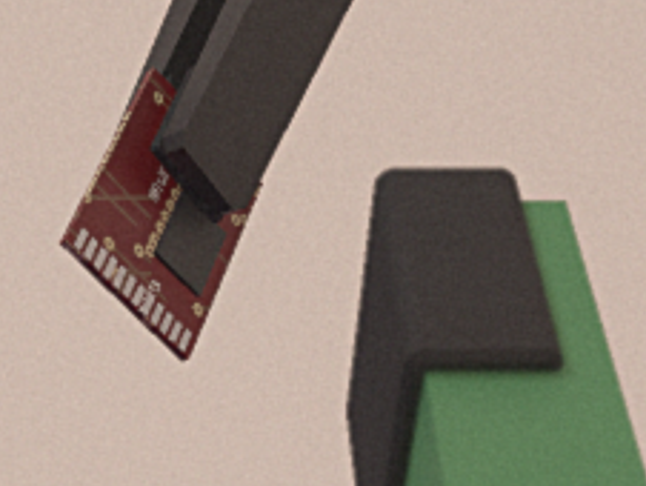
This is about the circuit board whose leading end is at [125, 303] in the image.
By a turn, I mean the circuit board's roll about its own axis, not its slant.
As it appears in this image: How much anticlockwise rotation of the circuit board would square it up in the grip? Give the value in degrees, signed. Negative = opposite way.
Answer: -6

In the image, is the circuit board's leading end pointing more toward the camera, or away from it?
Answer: toward

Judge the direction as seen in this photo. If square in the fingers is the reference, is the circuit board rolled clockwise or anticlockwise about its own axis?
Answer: anticlockwise

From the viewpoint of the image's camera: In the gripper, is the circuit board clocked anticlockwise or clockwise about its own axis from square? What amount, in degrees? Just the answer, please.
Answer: anticlockwise, 6 degrees
